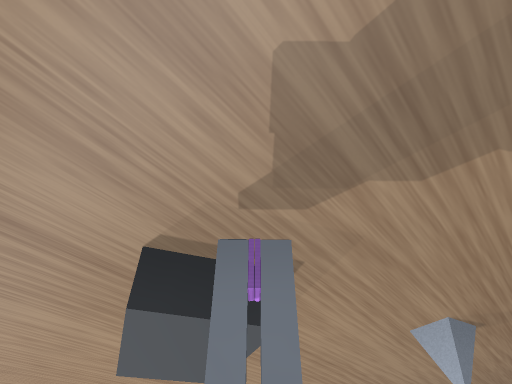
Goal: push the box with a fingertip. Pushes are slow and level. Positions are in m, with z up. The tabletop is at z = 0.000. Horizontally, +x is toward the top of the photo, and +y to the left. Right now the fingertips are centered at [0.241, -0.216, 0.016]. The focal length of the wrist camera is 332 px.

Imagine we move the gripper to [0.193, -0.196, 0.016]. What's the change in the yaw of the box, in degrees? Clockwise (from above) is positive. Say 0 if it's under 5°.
0

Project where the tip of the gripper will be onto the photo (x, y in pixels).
[212, 299]

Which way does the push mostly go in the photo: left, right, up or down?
down

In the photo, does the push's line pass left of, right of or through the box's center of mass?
Through it

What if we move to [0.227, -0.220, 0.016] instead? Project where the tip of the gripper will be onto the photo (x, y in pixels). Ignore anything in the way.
[264, 263]

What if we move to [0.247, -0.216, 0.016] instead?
[254, 234]

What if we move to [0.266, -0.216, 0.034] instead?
[253, 252]
